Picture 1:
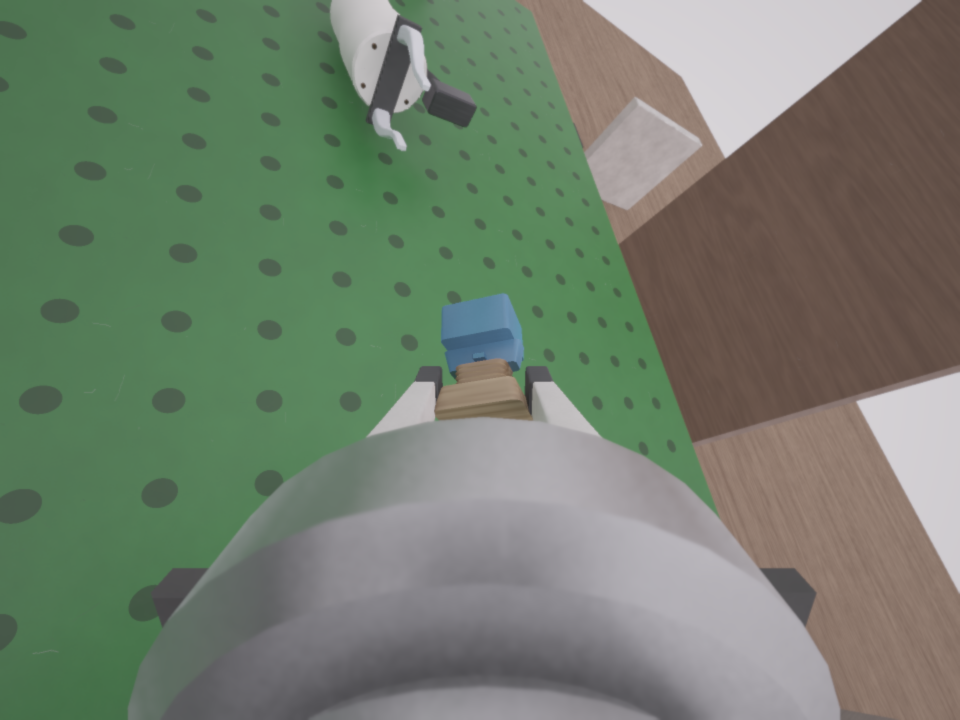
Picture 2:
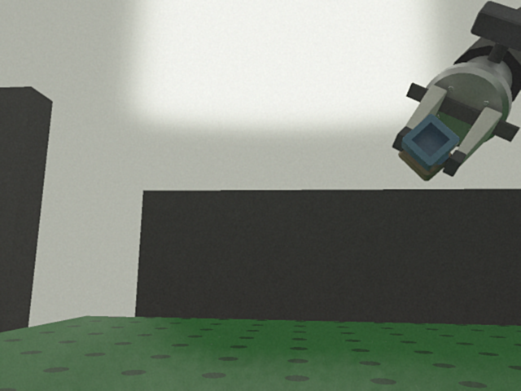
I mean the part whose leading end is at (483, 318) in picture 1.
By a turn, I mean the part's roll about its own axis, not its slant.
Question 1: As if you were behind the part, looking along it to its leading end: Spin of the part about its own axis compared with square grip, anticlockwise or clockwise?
Anticlockwise
